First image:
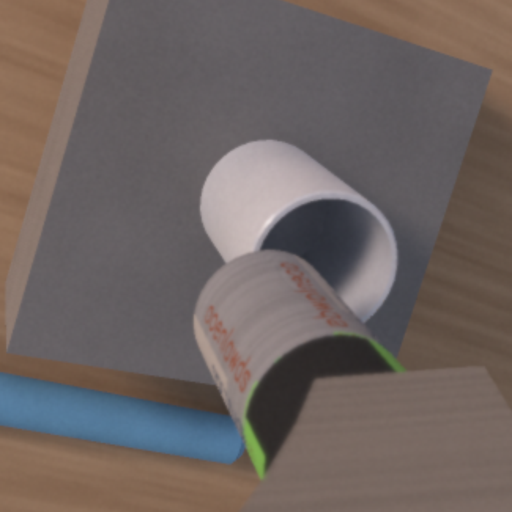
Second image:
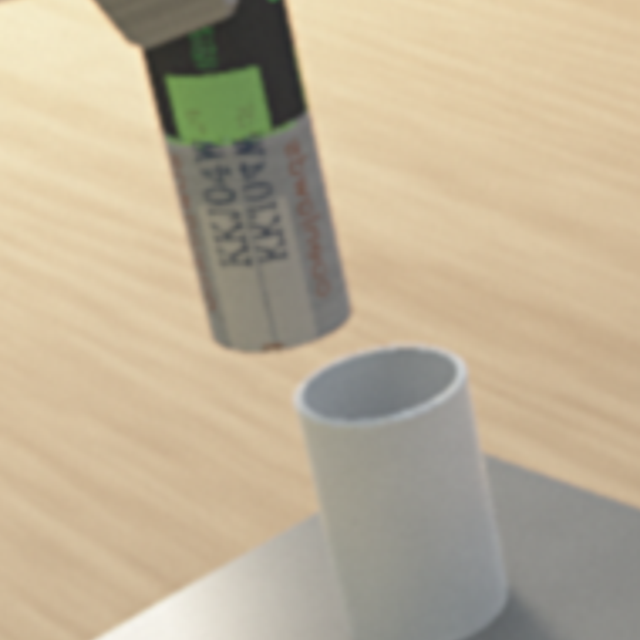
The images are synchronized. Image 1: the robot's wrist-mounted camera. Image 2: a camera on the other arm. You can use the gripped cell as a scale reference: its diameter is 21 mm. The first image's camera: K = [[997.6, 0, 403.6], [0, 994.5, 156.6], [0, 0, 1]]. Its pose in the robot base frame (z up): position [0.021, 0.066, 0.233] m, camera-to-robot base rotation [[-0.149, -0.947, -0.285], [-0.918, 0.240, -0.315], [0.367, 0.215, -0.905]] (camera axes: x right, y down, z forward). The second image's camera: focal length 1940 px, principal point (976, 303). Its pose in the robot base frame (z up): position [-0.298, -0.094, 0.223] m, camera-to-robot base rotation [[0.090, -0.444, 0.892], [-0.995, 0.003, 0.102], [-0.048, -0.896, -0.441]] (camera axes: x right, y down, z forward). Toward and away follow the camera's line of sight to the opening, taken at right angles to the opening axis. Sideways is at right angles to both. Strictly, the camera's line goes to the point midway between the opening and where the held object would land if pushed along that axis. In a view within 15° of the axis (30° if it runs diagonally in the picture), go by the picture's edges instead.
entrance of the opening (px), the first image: (325, 267)
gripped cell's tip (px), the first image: (262, 314)
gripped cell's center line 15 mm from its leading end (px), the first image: (288, 353)
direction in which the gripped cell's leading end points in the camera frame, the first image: [-0.37, -0.22, 0.91]
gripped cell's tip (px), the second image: (283, 323)
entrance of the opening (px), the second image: (380, 382)
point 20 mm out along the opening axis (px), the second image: (356, 266)
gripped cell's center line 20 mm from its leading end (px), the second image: (255, 204)
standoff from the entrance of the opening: 10.5 mm
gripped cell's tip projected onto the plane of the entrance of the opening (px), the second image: (296, 383)
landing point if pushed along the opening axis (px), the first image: (246, 291)
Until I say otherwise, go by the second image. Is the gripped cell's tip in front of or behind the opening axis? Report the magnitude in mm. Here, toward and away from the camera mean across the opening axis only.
5.9 mm behind
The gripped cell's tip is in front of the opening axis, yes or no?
no
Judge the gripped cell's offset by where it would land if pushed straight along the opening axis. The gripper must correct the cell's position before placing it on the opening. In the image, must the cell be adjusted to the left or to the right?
To the right
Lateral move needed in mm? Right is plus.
12.2 mm
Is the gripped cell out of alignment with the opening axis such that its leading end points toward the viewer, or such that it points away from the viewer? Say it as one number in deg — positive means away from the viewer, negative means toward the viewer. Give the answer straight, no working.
0
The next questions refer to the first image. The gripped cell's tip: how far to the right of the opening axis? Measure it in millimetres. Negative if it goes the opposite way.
-13.3
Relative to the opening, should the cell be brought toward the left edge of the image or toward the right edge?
It should be brought toward the right edge.
